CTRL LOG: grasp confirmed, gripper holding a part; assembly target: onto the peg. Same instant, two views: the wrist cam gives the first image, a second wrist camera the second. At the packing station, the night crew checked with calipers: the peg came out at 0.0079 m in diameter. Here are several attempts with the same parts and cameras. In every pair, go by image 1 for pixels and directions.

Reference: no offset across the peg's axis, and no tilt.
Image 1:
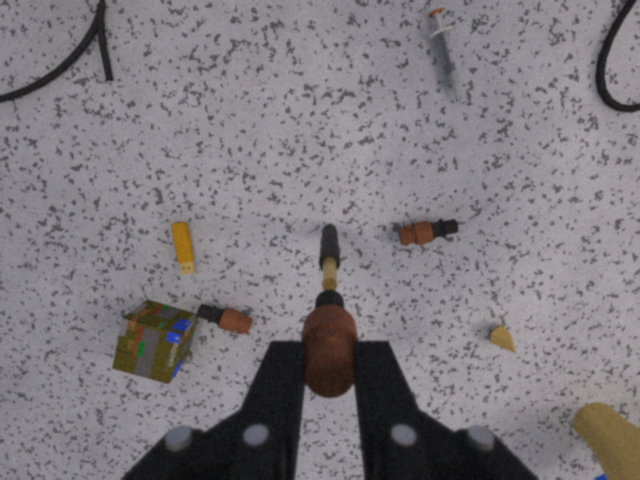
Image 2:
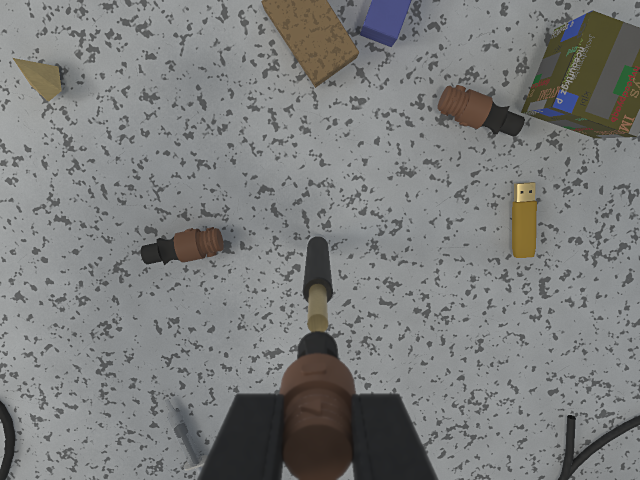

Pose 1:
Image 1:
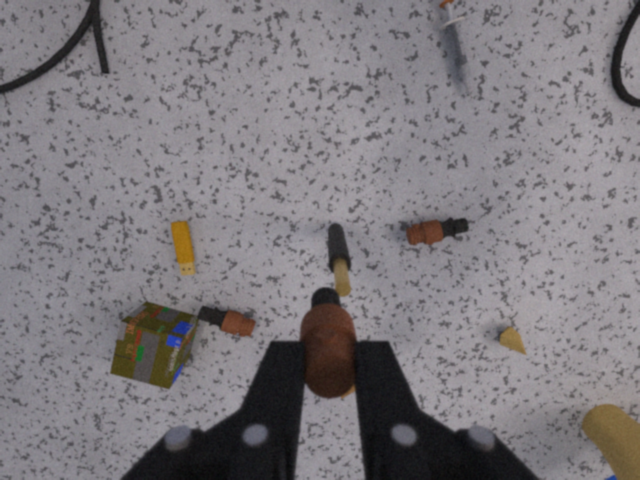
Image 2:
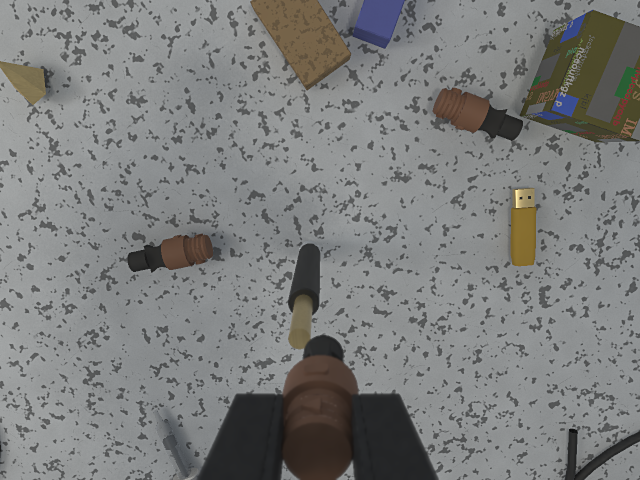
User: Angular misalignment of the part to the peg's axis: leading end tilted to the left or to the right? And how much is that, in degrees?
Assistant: Left, 2°
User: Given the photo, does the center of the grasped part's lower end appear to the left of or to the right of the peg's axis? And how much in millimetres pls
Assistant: Left, 8 mm
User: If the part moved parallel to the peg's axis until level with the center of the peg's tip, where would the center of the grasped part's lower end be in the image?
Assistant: (325, 289)
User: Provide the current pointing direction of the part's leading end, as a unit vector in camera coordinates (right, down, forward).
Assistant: [-0.04, -0.24, 0.97]

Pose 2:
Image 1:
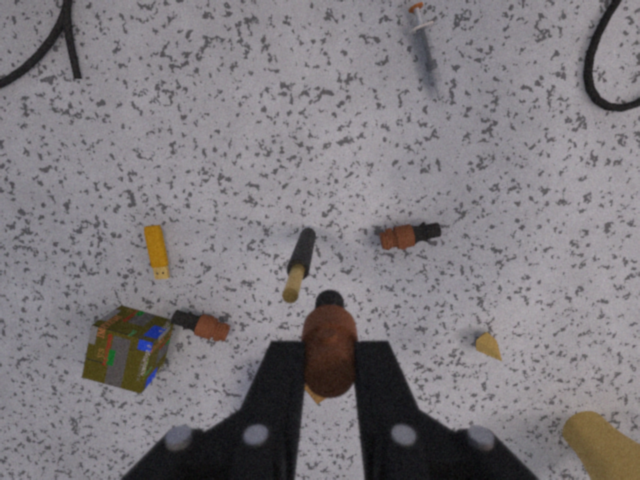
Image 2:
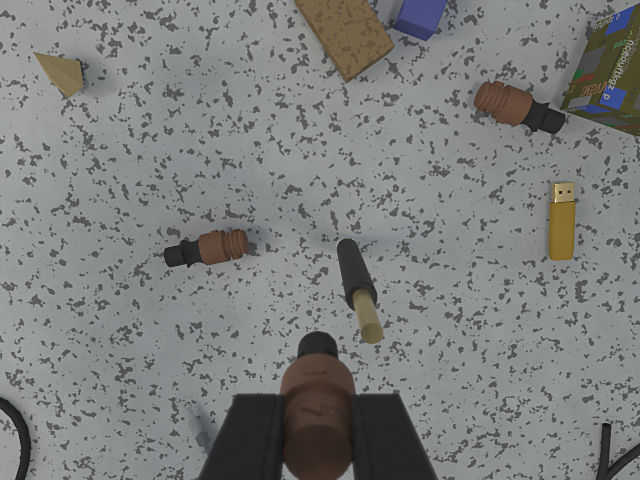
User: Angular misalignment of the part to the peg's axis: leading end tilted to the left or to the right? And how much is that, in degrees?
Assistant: 0°
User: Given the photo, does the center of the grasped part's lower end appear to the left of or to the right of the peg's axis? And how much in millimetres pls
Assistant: Right, 18 mm
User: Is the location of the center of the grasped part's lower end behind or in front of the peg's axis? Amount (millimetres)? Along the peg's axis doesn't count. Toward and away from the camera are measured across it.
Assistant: In front, 4 mm
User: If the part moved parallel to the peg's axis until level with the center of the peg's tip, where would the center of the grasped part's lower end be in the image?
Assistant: (329, 293)
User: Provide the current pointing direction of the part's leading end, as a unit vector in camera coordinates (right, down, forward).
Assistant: [0.00, -0.21, 0.98]

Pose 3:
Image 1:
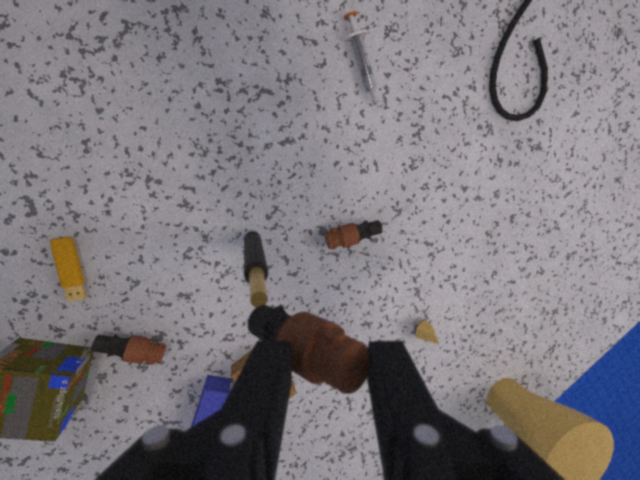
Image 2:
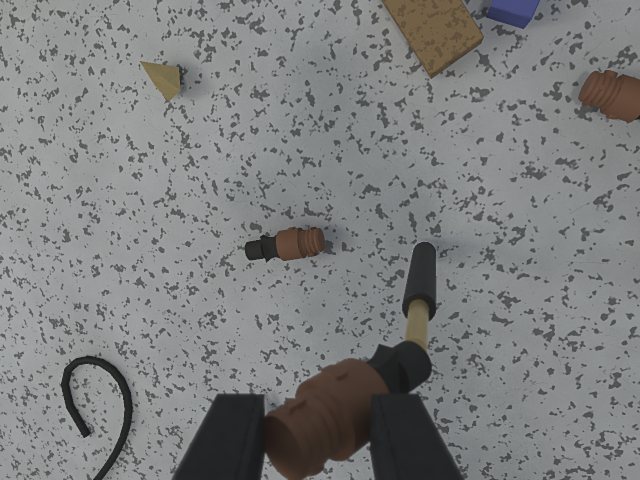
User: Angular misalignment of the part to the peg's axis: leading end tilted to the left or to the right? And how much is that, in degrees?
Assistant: Left, 31°
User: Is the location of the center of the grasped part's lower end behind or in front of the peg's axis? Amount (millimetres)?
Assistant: Behind, 3 mm
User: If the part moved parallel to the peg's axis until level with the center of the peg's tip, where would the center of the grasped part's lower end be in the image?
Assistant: (259, 306)
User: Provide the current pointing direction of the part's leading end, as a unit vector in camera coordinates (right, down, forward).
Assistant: [-0.71, -0.10, 0.70]
